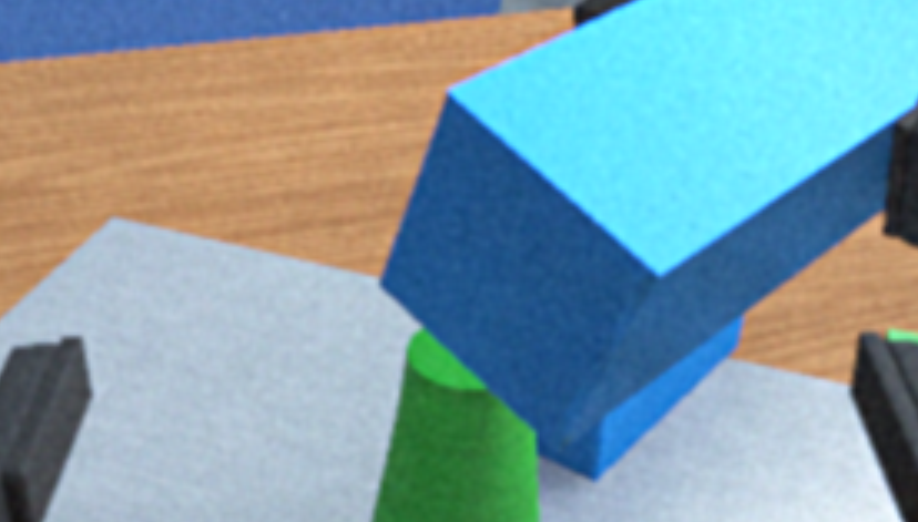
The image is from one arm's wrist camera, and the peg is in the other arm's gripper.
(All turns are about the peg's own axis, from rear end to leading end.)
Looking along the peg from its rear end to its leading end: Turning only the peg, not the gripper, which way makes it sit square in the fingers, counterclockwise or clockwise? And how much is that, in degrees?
clockwise, 19°
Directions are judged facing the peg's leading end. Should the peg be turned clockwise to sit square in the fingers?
no
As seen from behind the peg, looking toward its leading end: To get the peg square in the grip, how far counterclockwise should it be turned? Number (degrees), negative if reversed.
-19
